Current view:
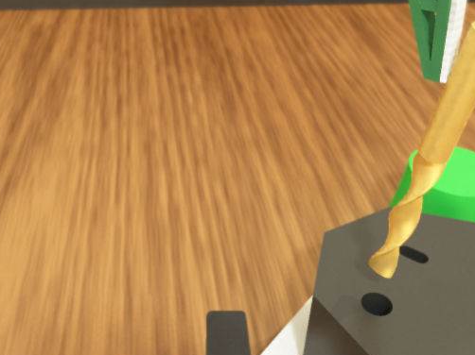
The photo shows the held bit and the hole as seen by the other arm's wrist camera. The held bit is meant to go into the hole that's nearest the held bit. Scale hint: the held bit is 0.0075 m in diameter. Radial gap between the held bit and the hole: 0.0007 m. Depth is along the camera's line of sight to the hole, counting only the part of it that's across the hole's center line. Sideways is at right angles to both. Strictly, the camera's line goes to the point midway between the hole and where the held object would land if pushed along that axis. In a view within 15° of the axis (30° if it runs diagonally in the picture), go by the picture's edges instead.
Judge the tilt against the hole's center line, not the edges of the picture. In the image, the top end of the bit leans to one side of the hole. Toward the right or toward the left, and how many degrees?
Toward the right, 7°
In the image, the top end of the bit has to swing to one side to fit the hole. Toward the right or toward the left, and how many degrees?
Toward the left, 7°
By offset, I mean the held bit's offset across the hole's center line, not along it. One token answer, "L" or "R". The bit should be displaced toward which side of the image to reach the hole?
R
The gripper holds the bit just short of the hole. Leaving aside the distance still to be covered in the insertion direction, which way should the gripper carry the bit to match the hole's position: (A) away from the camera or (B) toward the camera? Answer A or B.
B
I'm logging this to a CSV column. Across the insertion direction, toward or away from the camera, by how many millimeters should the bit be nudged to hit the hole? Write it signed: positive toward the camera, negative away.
4.6
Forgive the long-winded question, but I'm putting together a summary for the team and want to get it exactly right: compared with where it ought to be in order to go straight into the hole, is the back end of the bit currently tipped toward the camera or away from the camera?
Toward
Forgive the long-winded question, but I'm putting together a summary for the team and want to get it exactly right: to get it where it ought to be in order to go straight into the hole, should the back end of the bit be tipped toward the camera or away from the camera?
Away
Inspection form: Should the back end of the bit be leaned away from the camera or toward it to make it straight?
The back end should be leaned 2° away from the camera.
